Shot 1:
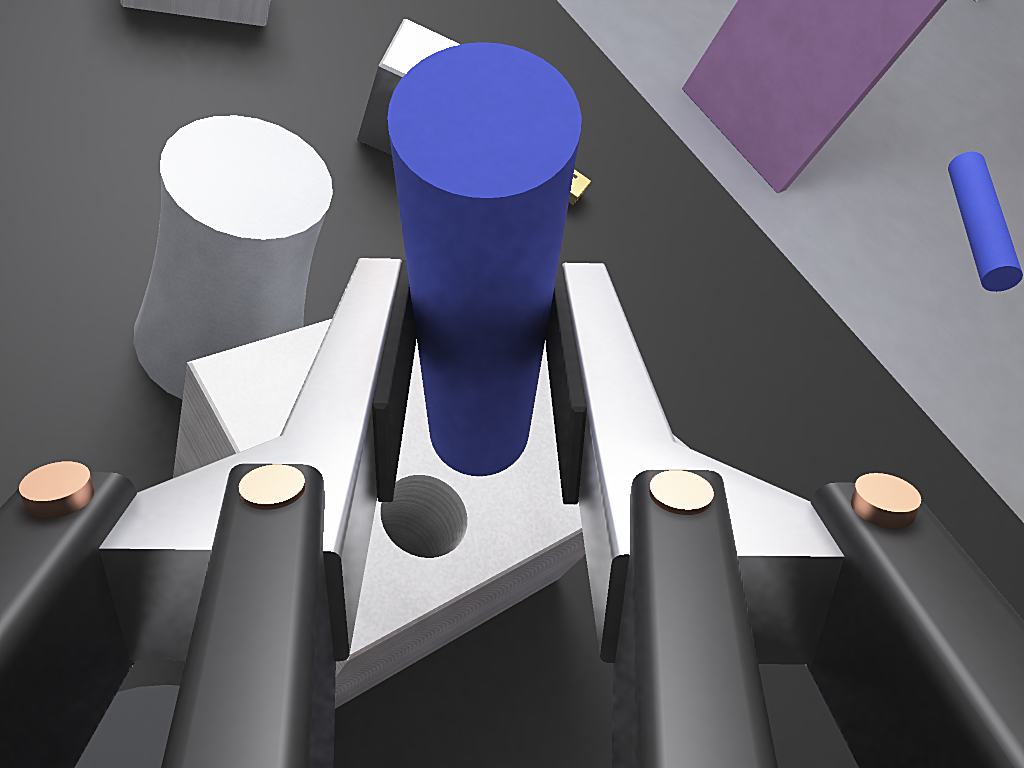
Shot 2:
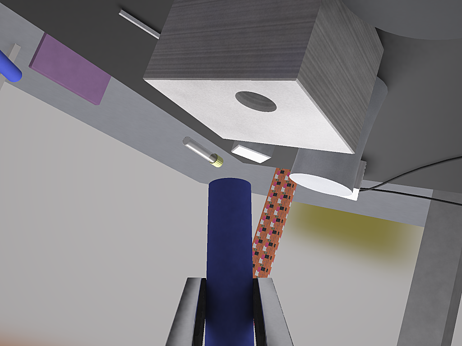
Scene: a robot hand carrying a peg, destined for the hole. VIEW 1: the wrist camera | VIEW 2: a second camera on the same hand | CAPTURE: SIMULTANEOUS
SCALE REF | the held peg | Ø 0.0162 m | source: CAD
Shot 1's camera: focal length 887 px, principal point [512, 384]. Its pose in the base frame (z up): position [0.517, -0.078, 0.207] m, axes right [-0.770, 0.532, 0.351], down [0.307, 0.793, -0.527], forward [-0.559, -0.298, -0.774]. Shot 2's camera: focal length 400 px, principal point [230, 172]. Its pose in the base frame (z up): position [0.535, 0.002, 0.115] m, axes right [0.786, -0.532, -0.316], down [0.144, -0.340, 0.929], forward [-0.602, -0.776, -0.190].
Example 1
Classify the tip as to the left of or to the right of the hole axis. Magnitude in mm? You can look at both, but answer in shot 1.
Left, 1.0 mm
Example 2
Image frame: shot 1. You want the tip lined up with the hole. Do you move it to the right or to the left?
Right
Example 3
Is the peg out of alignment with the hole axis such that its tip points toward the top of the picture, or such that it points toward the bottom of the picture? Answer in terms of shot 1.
Up
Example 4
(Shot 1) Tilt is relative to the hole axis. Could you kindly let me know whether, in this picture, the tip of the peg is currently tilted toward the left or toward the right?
The tip is tilted toward the right.
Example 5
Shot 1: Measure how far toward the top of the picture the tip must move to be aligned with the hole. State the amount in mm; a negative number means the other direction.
0.9
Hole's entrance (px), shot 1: [424, 515]
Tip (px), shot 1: [479, 428]
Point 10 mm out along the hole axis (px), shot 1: [439, 493]
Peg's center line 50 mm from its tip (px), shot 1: [482, 271]
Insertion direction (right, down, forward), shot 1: [-0.35, 0.53, 0.77]
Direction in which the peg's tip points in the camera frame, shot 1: [-0.04, 0.39, 0.92]
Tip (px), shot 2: [229, 185]
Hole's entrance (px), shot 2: [255, 102]
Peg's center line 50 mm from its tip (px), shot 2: [229, 325]
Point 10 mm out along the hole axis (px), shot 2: [248, 124]
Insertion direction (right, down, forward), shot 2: [0.32, -0.93, 0.19]
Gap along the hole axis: 35.7 mm
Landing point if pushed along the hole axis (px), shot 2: [258, 101]
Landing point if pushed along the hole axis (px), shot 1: [419, 518]
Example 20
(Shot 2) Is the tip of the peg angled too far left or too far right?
Too far left
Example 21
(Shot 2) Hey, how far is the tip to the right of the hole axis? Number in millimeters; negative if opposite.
0.9
